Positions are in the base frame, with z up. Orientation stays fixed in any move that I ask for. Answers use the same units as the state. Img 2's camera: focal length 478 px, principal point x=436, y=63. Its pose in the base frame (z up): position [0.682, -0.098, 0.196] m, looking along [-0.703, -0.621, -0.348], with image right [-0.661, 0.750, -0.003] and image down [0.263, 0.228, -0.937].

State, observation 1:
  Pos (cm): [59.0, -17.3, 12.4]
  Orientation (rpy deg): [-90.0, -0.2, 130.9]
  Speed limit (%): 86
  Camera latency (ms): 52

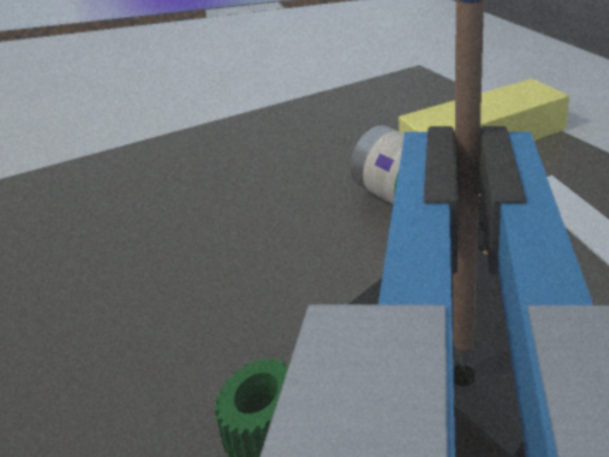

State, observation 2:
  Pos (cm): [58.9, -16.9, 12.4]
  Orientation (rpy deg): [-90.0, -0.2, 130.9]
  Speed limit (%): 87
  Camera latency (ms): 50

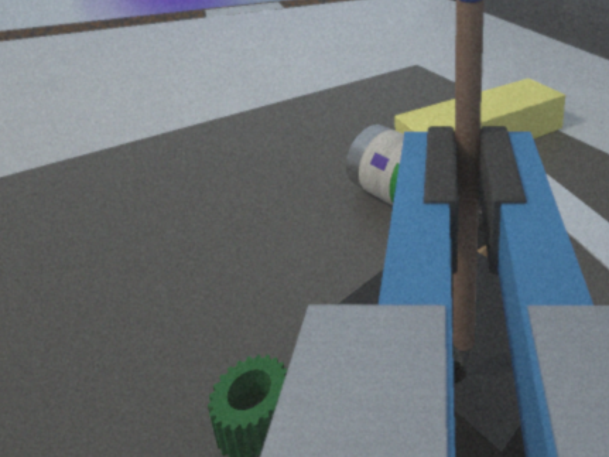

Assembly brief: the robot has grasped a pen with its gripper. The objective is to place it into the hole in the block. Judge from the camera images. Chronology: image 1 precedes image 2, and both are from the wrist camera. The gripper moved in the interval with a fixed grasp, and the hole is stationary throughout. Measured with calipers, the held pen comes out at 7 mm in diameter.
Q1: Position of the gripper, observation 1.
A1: [59.0, -17.3, 12.4]
